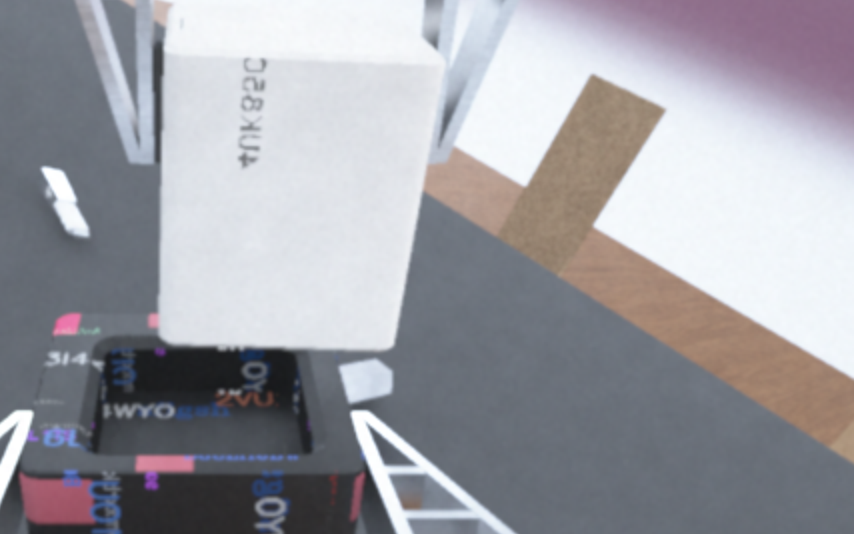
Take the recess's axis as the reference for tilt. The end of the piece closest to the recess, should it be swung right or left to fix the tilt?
It should be swung right.

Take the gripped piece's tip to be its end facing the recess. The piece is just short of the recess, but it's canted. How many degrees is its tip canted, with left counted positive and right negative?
+2°

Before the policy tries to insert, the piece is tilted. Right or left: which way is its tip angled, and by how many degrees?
Left, 2 degrees

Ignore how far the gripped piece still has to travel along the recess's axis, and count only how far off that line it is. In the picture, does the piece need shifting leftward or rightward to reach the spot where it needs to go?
It needs shifting leftward.
